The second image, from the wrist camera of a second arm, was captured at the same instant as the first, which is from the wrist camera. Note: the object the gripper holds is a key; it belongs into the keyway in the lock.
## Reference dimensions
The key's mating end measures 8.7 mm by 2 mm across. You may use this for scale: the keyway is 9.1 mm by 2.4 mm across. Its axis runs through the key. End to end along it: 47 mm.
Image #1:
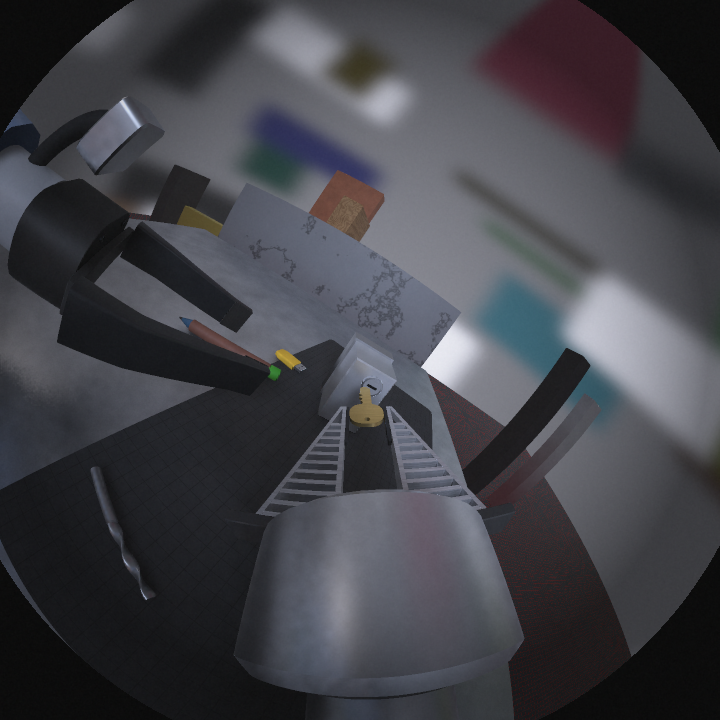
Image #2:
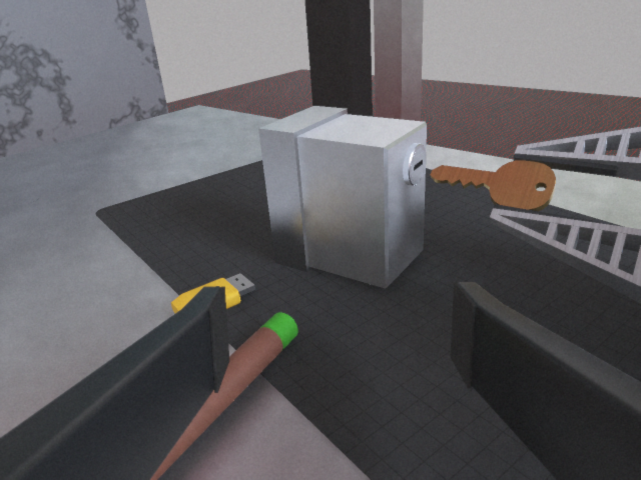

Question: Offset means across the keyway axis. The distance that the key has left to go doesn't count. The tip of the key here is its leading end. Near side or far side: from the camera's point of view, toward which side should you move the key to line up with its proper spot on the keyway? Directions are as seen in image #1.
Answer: Far side
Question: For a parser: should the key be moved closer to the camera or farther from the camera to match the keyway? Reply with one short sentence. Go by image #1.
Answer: It should be moved farther from the camera.
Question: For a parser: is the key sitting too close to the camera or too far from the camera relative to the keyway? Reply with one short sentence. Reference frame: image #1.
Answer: It is too close to the camera.
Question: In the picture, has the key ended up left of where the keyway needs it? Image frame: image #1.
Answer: Yes
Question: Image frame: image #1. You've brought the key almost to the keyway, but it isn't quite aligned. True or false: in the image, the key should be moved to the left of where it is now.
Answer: False
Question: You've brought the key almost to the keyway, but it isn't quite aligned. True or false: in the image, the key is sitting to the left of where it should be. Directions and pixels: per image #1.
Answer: True
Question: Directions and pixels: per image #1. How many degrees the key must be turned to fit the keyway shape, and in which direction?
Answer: 32° clockwise
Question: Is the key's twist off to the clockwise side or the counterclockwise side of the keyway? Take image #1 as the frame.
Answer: counterclockwise
